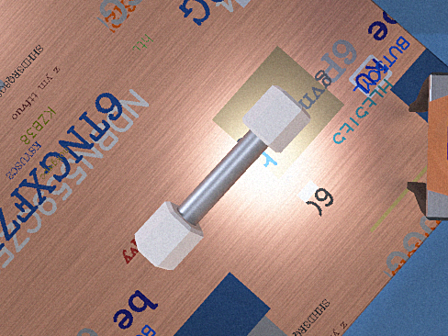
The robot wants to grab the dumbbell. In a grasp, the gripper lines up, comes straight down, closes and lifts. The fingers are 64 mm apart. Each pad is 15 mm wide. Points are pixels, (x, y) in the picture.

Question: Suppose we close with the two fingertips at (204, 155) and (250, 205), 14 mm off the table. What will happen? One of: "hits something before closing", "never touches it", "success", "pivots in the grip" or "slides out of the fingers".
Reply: success
